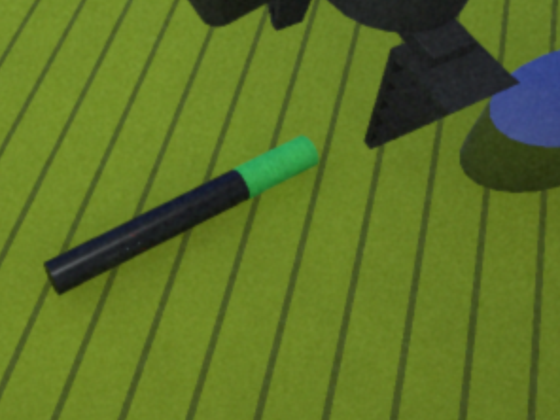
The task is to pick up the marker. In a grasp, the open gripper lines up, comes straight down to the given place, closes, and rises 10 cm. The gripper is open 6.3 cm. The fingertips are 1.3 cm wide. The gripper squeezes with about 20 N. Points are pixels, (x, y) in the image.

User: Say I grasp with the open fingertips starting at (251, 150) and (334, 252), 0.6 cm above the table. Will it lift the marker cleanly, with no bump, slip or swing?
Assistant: Yes.
